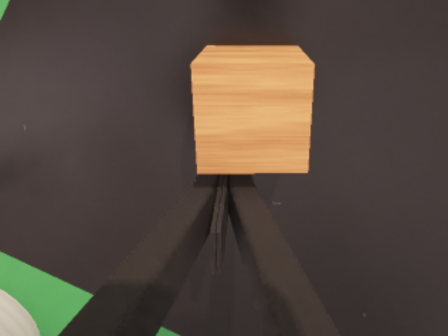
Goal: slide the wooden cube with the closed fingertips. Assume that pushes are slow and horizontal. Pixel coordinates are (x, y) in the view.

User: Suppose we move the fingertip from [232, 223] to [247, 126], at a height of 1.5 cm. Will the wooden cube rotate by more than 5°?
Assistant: No
